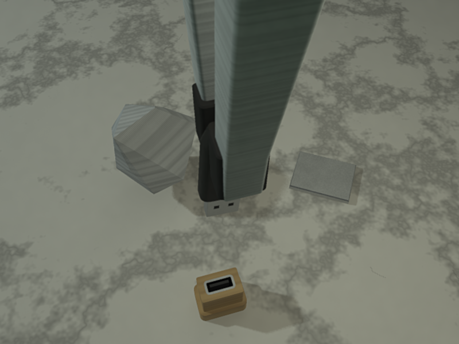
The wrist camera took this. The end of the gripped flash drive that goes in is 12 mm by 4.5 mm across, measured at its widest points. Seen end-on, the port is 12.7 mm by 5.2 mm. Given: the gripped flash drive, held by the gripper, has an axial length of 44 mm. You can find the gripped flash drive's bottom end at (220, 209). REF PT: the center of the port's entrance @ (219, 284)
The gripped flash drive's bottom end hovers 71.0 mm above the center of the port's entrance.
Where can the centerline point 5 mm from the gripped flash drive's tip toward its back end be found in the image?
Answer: (221, 201)

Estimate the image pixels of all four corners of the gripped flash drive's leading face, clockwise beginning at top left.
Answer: (203, 207), (234, 201), (238, 211), (206, 217)

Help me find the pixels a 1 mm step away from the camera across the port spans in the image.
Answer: 1.9

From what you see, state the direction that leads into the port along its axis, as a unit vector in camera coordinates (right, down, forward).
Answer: [0.00, 0.59, 0.81]

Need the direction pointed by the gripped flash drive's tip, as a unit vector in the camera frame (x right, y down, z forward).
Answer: [-0.08, 0.60, 0.79]

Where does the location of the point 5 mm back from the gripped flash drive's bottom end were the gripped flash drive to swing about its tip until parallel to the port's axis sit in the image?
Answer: (220, 201)

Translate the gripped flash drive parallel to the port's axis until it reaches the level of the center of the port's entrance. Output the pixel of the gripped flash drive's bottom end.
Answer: (223, 284)

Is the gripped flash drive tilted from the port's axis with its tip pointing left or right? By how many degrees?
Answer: 5° left

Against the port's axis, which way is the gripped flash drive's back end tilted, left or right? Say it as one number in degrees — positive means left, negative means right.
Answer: -5

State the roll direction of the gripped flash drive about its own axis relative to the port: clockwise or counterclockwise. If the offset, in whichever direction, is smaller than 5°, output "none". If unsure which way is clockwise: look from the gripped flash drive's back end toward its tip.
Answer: none

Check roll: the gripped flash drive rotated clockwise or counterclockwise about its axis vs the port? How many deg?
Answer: 0°

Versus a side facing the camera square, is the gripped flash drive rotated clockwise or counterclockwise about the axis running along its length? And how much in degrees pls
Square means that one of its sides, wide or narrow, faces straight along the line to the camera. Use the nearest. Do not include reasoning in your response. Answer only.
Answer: 22° counterclockwise

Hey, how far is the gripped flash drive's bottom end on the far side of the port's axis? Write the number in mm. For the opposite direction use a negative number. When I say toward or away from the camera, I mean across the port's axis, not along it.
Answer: 0
